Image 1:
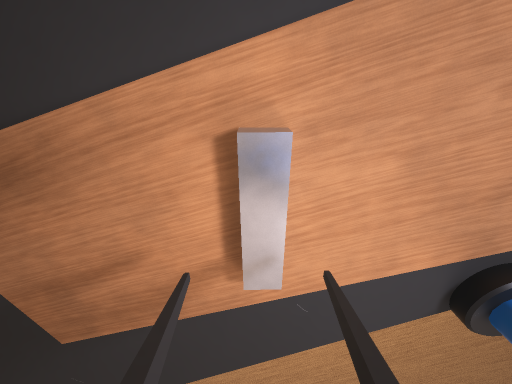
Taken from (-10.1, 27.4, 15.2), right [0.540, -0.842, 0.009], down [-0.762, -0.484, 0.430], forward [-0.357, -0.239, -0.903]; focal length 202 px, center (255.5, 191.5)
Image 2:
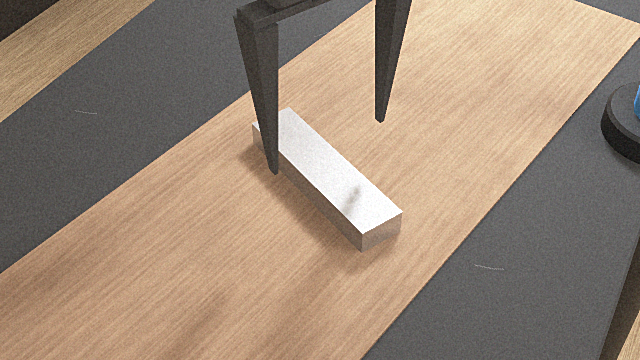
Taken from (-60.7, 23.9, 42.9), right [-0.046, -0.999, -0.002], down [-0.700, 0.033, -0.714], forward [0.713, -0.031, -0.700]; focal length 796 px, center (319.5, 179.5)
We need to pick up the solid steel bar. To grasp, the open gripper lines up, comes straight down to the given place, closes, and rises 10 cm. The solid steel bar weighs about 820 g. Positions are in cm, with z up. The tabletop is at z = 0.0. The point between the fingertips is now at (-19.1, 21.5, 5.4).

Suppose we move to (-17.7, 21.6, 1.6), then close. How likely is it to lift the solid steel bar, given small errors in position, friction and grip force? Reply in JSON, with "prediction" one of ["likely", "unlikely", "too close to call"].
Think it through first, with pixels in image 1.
Open fingertips: (209, 225) and (319, 224)
Their height above the table: 1.6 cm
Way in: clear.
The fingers overlap it by 0.5 cm from their tips.
Width at the pads: 3.5 cm
Once gripped, the pads press on it head-on.
Weight: about 820 g
Center of mass: (262, 219), 0.2 cm horizontally from the middle of where it's gripped
The pads can hold that.
Answer: {"prediction": "likely"}
